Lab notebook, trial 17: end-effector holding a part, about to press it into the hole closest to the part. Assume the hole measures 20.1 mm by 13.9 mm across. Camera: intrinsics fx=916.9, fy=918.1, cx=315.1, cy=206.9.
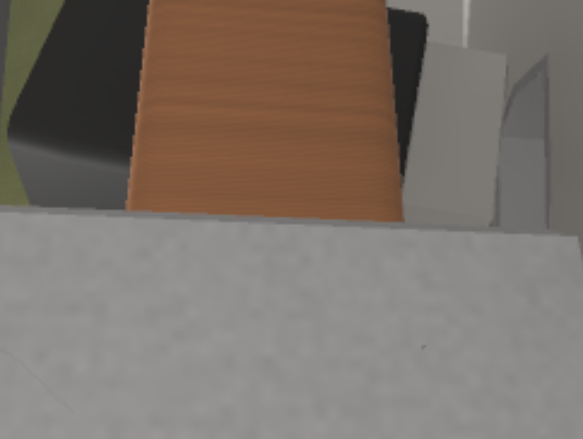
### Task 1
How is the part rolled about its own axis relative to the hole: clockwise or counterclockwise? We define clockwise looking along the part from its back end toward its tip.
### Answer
counterclockwise

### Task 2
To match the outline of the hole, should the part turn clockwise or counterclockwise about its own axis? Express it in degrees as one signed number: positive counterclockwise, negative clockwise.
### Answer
-23

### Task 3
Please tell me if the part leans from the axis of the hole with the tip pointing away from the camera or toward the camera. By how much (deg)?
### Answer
toward, 9°

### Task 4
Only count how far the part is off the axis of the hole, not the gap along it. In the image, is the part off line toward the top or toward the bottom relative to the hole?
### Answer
Toward the top

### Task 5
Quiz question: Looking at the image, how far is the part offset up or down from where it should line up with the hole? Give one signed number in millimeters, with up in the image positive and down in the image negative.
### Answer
+1 mm

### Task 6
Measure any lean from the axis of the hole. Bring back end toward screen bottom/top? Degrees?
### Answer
Toward screen bottom, 8°

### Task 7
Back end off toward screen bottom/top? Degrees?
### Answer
Toward screen top, 8°

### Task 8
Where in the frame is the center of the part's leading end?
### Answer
(487, 174)

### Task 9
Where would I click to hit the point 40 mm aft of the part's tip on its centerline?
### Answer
(95, 101)

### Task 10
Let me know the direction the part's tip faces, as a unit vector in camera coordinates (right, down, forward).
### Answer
[0.98, 0.19, -0.05]

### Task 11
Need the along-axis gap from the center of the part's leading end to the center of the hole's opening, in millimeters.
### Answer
3 mm

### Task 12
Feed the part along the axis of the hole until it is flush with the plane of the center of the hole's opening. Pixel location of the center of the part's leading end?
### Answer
(520, 175)

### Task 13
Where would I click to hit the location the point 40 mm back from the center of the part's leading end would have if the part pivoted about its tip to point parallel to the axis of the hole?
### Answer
(74, 153)
